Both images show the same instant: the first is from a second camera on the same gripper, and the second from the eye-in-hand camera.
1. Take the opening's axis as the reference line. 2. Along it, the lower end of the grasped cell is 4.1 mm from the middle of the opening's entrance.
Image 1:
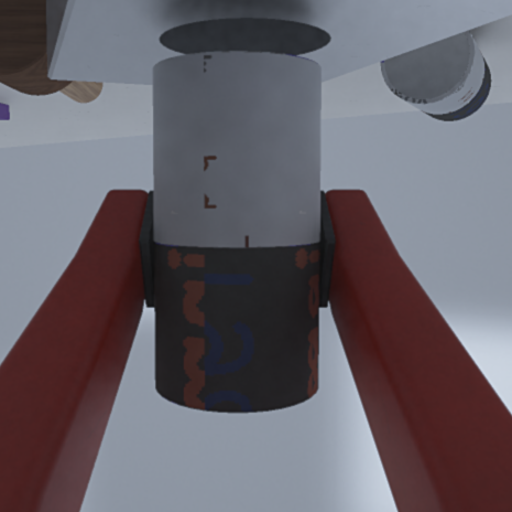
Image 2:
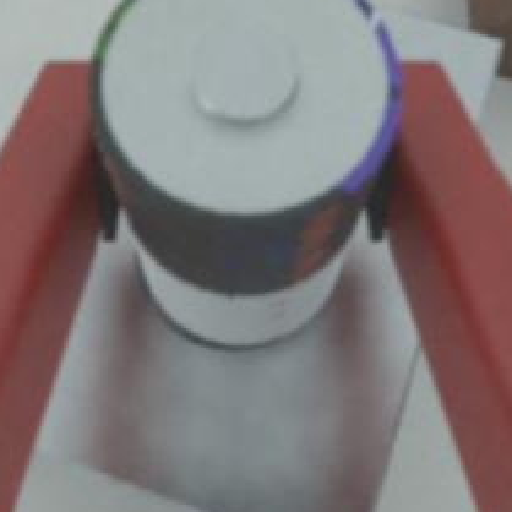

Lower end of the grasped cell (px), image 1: (236, 68)
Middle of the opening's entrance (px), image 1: (244, 41)
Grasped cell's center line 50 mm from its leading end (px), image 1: (236, 385)
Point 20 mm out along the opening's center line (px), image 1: (244, 171)
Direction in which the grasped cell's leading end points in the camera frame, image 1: [0.00, -1.00, -0.06]
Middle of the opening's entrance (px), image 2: (232, 251)
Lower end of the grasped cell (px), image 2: (241, 244)
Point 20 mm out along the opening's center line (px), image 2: (231, 205)
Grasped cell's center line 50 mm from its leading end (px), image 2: (244, 77)
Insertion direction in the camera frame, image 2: [0.00, 0.39, 0.92]
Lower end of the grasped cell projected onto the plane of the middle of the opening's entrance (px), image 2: (241, 252)
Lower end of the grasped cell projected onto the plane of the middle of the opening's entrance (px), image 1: (236, 41)

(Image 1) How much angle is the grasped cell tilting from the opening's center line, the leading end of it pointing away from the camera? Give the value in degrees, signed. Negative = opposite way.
0.0

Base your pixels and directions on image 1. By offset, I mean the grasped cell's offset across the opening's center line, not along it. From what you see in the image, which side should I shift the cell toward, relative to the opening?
The right

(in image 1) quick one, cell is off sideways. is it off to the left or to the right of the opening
to the left
